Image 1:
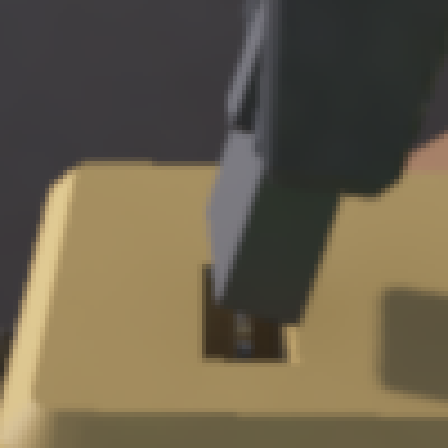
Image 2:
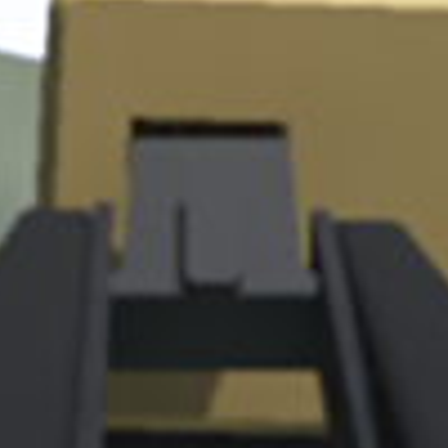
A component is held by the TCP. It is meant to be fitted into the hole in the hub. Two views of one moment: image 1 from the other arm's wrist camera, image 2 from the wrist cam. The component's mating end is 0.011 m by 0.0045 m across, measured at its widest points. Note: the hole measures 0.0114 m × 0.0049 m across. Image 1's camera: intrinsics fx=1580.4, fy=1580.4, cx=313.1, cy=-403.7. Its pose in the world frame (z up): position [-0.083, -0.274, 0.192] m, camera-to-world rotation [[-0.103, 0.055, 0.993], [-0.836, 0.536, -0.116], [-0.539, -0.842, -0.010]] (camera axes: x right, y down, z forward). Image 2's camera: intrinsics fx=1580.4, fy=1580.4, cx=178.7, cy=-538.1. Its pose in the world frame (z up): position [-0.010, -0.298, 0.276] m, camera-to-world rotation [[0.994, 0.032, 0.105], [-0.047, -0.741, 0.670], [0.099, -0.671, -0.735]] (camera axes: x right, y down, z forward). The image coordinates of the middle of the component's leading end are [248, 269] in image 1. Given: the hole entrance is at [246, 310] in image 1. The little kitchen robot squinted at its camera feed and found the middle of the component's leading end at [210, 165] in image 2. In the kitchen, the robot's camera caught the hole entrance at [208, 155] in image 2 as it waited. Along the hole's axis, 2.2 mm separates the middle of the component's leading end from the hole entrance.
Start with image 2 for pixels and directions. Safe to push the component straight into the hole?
No. Tilt the component's rear end 5.4° right and 13.9° closer to the camera, pivoting on its tip. Roll it 3.1° clockwise, as seen from its rear end. Then slide it straight in.
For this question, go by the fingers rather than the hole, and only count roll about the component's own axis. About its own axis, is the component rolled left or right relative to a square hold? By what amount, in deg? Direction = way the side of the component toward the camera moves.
3.0° left
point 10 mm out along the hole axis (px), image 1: [256, 128]
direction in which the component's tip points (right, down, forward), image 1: [-0.31, 0.95, 0.03]
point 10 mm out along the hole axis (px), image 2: [216, 204]
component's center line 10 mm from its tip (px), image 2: [212, 257]
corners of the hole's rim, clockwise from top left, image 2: [129, 117], [288, 122], [286, 193], [126, 188]
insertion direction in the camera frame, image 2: [-0.04, 0.12, 0.99]
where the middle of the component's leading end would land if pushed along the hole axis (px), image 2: [208, 155]
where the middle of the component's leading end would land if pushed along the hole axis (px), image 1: [246, 310]
